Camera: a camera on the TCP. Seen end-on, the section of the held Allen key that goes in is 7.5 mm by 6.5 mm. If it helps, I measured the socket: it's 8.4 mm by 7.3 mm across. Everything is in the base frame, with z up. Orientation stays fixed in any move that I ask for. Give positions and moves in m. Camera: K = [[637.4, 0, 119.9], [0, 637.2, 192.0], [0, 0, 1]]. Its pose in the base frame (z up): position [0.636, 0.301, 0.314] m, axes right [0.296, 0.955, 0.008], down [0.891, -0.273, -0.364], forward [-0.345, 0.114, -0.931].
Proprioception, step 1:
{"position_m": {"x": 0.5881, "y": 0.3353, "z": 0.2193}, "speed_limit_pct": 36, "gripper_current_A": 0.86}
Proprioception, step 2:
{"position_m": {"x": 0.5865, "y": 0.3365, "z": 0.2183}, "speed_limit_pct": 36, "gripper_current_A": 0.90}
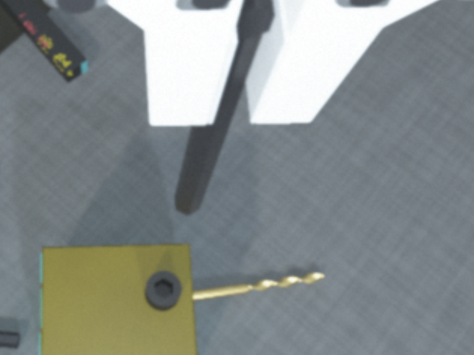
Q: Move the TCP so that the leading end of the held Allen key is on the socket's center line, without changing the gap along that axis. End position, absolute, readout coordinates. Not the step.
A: {"x": 0.5897, "y": 0.3354, "z": 0.2183}

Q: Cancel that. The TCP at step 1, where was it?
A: {"x": 0.5881, "y": 0.3353, "z": 0.2193}

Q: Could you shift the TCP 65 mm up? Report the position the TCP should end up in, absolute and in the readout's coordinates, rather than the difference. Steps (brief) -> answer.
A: Now at {"x": 0.5865, "y": 0.3365, "z": 0.2183}
Move by {"x": 0.0000, "y": 0.0000, "z": 0.0650}
x: 0.5865 + 0.0000 = 0.5865
y: 0.3365 + 0.0000 = 0.3365
z: 0.2183 + 0.0650 = 0.2833
Final answer: {"x": 0.5865, "y": 0.3365, "z": 0.2833}

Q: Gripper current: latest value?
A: 0.90 A
